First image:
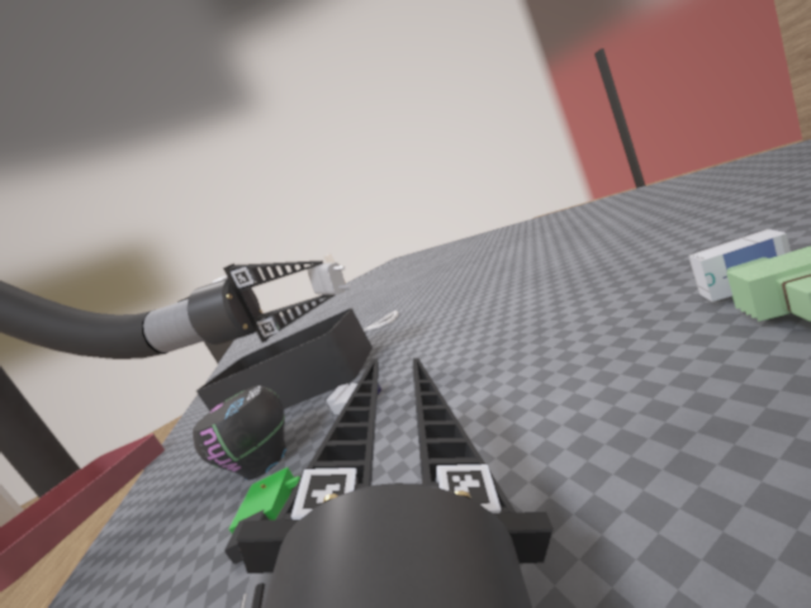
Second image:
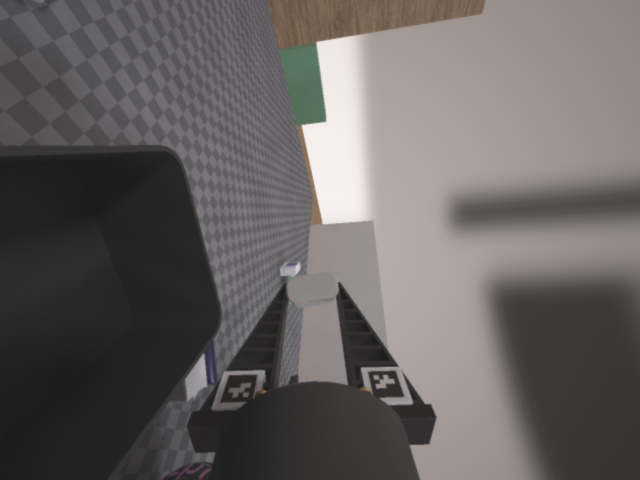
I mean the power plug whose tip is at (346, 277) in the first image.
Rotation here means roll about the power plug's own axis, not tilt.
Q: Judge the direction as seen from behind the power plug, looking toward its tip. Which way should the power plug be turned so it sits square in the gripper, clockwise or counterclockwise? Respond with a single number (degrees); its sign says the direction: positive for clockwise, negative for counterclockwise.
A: 6
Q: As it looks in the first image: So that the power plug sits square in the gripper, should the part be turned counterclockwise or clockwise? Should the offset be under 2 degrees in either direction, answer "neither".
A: counterclockwise
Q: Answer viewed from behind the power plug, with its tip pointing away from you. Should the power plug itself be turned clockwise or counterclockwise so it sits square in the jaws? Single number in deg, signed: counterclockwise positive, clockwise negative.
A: -6
